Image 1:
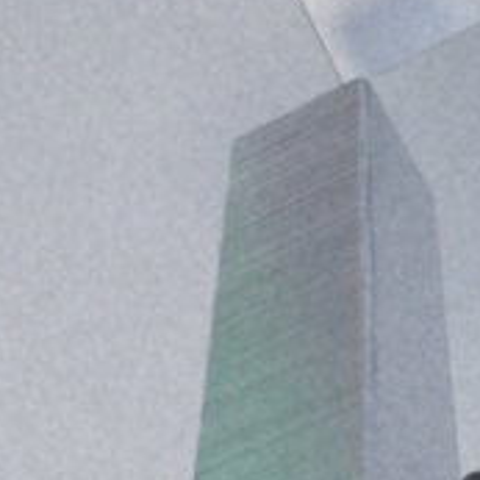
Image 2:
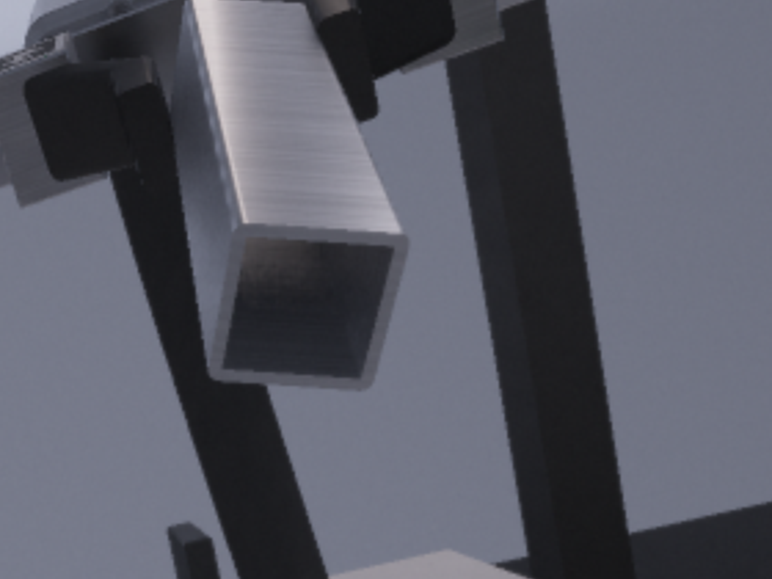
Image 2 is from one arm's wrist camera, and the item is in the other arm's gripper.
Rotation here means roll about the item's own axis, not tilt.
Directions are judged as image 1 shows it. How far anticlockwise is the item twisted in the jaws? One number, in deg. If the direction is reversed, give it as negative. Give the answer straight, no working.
24
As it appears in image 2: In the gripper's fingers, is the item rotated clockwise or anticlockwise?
clockwise
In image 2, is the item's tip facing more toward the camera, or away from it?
toward
